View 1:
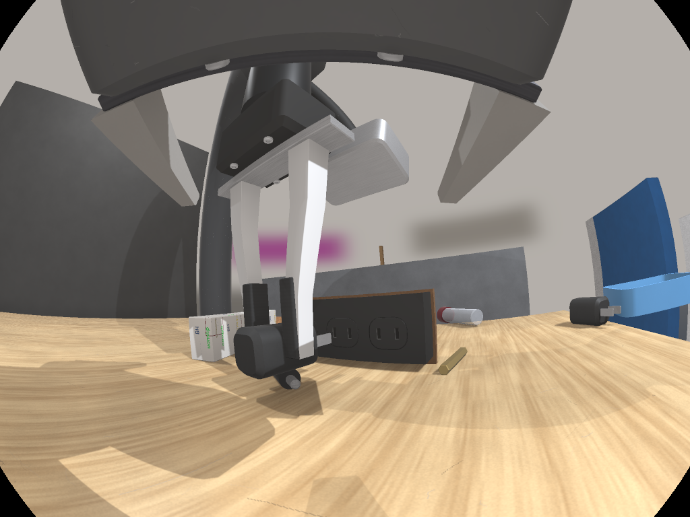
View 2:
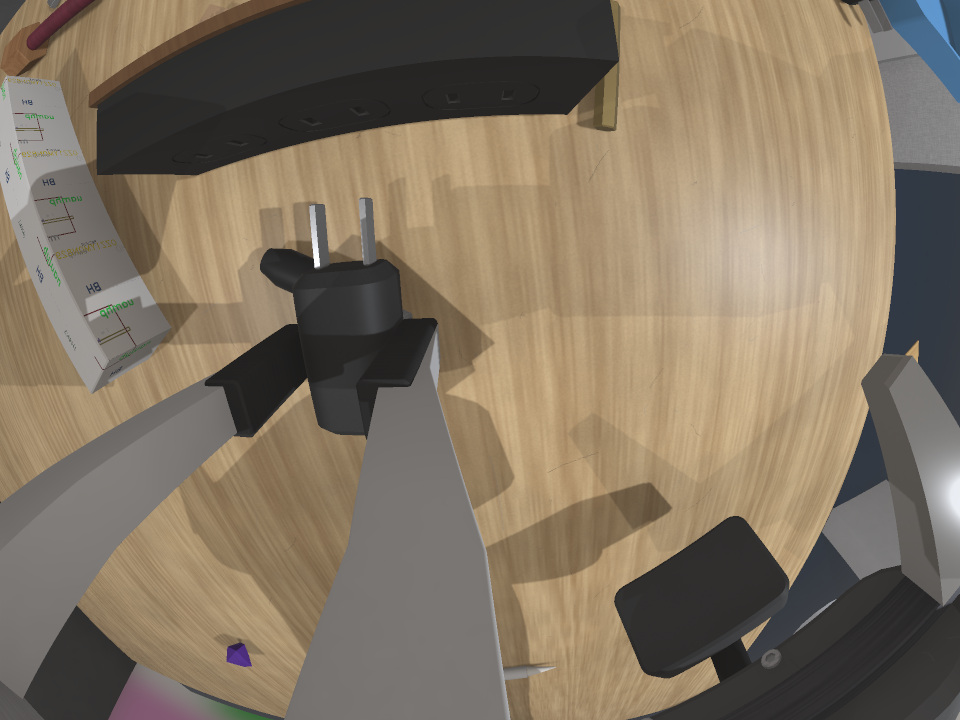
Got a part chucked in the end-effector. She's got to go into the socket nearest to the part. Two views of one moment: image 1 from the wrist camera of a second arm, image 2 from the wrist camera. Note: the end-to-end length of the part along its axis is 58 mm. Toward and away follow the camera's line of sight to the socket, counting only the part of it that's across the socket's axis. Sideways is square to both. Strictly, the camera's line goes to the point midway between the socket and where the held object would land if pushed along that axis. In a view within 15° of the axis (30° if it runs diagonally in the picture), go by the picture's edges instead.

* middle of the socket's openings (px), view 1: (341, 332)
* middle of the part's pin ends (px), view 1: (322, 337)
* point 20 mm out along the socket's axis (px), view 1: (324, 337)
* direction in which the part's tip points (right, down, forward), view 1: [0.58, 0.09, 0.81]
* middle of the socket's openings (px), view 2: (334, 116)
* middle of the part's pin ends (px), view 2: (340, 200)
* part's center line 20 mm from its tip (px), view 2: (347, 281)
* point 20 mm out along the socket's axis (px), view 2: (340, 194)
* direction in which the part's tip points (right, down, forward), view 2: [-0.02, -0.93, -0.36]
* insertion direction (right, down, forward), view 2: [-0.07, -0.93, -0.36]
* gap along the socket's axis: 21.6 mm
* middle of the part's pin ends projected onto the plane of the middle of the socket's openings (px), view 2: (334, 116)
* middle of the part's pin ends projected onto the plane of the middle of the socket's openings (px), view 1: (341, 332)

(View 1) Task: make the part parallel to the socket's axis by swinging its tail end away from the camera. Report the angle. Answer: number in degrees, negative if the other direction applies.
-2

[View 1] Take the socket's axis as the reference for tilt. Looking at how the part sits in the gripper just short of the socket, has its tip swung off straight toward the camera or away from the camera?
Its tip has swung 2° toward the camera.

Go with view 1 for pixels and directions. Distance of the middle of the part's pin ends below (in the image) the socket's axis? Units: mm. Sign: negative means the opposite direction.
0.0
